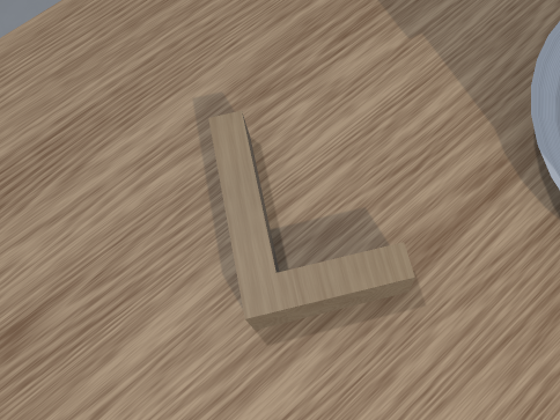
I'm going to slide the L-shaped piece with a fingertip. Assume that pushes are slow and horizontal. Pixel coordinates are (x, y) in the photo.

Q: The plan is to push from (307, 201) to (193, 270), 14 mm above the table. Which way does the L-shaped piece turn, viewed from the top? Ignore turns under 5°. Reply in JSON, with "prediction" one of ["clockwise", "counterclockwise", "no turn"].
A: {"prediction": "counterclockwise"}
